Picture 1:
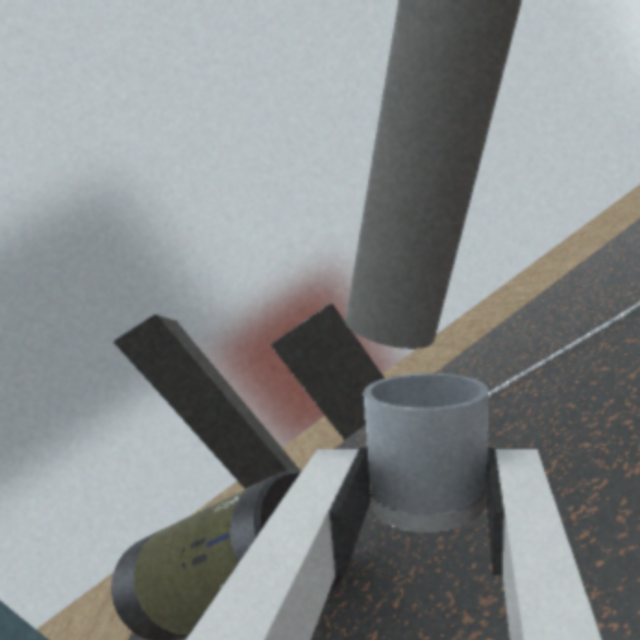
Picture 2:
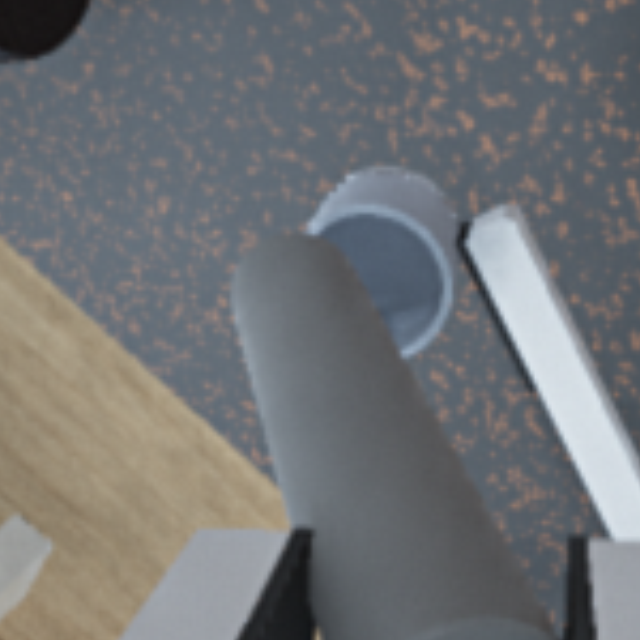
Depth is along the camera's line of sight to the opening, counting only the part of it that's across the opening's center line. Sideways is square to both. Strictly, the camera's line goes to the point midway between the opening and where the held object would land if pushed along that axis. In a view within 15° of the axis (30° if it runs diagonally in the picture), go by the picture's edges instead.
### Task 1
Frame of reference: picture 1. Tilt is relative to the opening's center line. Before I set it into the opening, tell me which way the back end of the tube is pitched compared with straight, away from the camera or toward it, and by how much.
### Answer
Toward the camera by 10°

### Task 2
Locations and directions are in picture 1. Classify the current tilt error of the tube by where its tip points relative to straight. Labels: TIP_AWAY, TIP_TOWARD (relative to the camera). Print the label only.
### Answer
TIP_AWAY

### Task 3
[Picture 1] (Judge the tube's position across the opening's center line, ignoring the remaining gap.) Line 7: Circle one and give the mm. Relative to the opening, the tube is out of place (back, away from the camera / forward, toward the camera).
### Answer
Back, away from the camera, 8 mm

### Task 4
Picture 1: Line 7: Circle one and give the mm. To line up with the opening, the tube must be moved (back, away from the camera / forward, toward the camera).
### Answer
Forward, toward the camera, 8 mm

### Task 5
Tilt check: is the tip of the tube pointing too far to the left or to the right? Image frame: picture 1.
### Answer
left

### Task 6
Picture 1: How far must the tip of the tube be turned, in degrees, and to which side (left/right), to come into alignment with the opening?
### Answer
14 degrees, right

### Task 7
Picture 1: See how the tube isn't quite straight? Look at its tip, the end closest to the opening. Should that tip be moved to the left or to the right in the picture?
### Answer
Right

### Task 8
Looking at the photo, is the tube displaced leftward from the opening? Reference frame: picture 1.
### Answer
Yes

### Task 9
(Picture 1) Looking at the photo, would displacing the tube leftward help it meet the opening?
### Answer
No

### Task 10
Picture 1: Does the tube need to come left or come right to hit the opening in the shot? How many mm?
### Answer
Right, 8 mm
